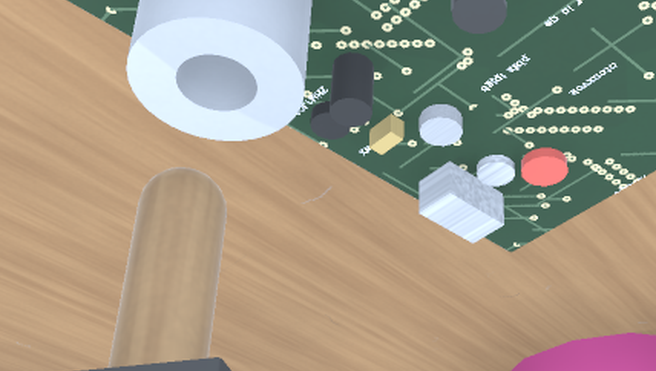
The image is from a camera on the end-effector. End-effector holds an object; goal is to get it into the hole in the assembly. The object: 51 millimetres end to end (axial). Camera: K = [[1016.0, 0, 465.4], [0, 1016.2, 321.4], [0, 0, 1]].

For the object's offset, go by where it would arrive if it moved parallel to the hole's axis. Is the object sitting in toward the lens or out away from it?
in
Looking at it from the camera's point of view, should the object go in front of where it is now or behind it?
behind
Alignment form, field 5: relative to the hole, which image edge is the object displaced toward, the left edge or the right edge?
Left edge
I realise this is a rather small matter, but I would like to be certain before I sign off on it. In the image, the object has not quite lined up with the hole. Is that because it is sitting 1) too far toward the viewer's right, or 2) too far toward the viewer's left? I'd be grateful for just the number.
2
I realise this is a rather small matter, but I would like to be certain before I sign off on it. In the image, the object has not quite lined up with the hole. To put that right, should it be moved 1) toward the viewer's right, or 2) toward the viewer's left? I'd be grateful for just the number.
1
